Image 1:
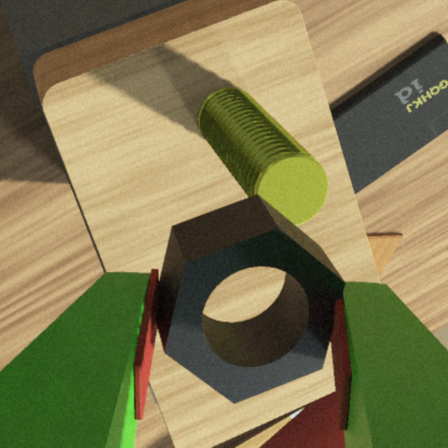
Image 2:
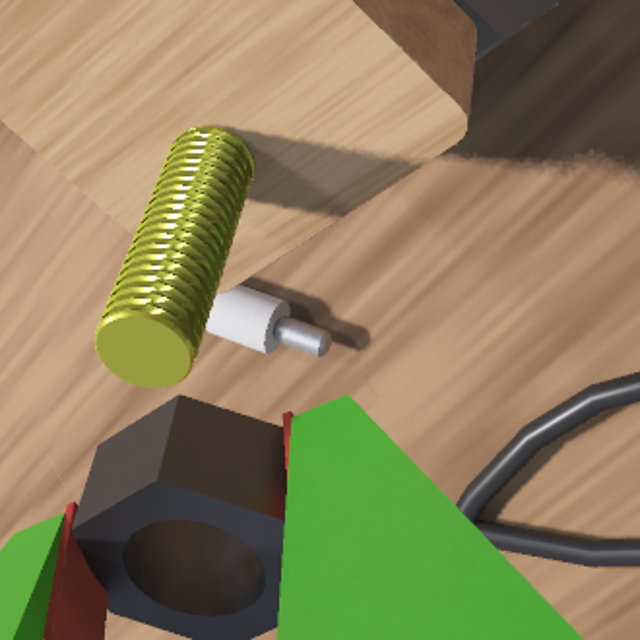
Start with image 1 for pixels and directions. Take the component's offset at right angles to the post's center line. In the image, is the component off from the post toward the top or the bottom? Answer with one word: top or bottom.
bottom
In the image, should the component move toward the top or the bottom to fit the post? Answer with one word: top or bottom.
top
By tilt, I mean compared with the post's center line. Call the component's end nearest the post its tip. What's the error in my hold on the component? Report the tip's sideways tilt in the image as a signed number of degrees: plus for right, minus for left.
3°
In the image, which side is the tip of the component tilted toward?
Right
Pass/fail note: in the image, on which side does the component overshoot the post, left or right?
Left
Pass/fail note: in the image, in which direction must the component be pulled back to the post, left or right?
Right
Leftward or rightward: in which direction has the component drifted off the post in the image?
Leftward
